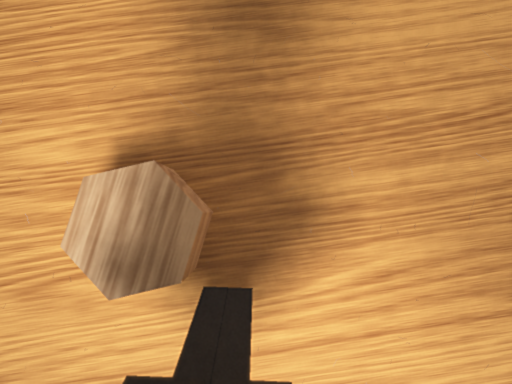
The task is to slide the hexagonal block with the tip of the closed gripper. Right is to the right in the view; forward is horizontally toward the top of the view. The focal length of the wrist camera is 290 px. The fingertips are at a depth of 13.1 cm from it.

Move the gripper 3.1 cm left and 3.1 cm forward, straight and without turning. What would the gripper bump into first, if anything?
The hexagonal block

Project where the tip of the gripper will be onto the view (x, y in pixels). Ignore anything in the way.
(160, 235)

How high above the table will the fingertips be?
1.3 cm
